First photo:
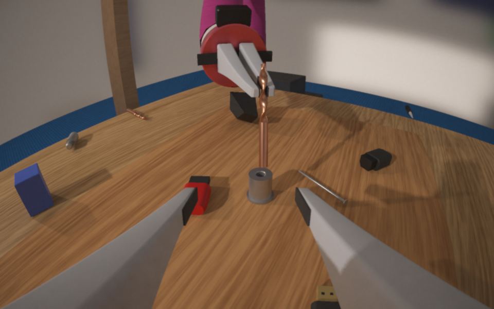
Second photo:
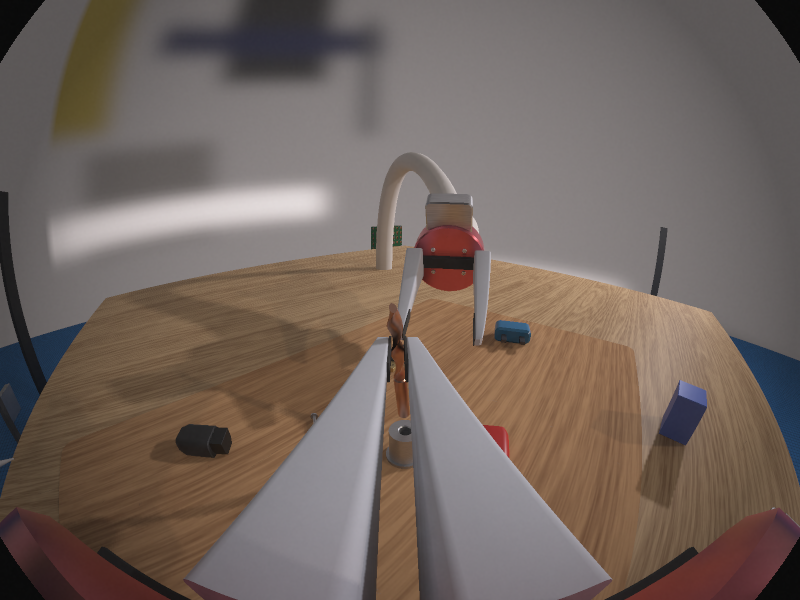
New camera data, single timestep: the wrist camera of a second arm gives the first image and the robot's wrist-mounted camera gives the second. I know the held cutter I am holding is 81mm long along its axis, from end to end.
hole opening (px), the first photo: (260, 173)
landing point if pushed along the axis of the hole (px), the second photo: (403, 425)
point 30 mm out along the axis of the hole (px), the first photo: (260, 141)
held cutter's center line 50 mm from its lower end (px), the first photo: (263, 103)
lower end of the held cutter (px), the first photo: (263, 167)
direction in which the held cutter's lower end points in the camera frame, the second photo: [0.06, 0.81, 0.58]
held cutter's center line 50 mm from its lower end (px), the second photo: (398, 359)
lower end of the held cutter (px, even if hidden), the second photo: (403, 413)
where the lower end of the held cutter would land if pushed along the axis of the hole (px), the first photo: (263, 177)
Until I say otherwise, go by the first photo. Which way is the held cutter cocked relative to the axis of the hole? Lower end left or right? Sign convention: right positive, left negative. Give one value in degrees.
+1
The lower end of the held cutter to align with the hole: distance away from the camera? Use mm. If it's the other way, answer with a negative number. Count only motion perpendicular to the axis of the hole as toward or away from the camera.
+4.6
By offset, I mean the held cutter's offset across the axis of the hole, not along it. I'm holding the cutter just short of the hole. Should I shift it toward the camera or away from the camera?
I should shift it away from the camera.
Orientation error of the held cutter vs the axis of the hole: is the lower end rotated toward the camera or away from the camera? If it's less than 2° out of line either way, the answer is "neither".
toward
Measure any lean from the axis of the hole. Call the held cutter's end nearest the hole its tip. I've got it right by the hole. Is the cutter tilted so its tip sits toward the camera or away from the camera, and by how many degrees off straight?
Tip toward the camera, 18°
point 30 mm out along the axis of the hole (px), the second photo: (406, 391)
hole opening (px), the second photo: (405, 430)
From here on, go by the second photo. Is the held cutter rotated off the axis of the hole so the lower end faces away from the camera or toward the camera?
away
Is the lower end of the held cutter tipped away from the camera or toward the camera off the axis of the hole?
away
